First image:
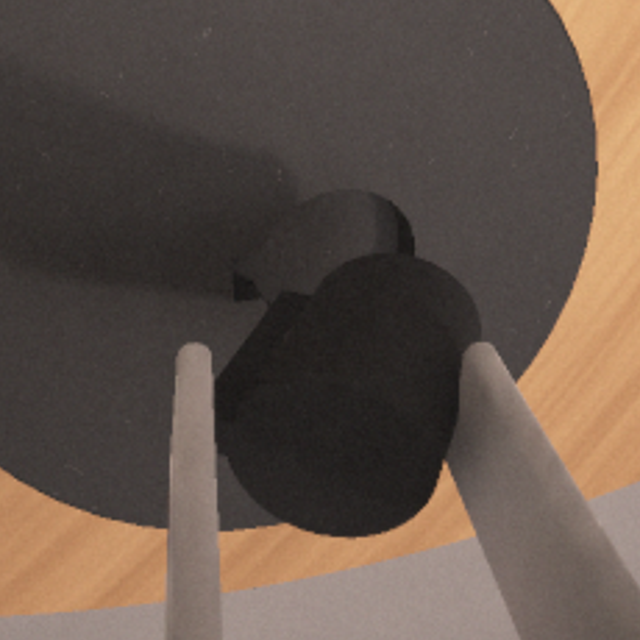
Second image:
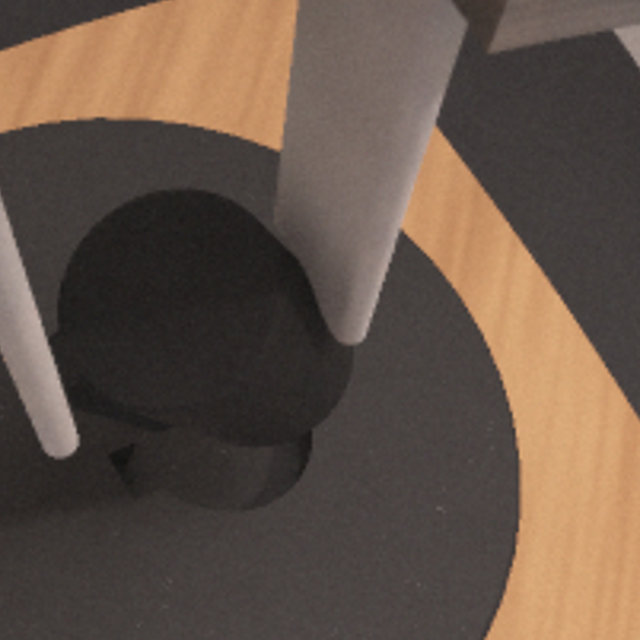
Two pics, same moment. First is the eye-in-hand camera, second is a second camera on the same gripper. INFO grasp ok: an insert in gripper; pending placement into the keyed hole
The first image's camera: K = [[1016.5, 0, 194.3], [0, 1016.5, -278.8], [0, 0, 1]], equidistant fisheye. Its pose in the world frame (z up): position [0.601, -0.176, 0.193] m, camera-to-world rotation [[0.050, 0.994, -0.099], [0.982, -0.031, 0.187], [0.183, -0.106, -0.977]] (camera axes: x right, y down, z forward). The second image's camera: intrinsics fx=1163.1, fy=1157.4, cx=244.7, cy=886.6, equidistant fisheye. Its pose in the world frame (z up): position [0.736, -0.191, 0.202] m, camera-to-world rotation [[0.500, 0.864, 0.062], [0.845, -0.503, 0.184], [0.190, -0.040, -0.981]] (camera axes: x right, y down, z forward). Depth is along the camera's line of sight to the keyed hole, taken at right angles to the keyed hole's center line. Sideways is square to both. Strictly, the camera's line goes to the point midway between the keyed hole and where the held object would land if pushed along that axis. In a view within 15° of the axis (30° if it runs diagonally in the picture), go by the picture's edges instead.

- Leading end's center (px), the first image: [393, 327]
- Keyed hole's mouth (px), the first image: [338, 264]
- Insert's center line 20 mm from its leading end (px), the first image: [362, 394]
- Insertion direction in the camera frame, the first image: [-0.18, 0.11, 0.98]
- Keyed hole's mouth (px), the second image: [224, 429]
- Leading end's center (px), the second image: [259, 355]
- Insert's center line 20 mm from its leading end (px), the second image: [213, 327]
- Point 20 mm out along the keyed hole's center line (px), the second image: [248, 374]
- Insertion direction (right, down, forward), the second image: [-0.19, 0.04, 0.98]
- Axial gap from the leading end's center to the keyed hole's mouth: 26 mm
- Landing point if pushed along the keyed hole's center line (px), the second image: [227, 429]
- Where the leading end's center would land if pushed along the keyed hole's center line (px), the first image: [340, 264]
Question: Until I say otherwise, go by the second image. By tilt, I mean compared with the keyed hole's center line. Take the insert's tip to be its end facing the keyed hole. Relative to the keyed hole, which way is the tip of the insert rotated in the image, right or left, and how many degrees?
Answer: Right, 20 degrees
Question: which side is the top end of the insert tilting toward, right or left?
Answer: left
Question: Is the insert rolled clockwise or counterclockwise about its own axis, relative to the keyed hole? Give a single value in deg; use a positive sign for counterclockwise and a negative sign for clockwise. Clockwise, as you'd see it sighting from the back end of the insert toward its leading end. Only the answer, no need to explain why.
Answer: -6
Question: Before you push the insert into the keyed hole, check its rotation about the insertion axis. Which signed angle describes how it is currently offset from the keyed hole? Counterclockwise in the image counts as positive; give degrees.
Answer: -6°
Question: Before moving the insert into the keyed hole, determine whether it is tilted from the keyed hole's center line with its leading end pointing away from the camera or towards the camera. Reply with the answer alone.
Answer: Away
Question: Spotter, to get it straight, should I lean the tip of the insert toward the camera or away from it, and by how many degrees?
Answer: Toward the camera, 27°
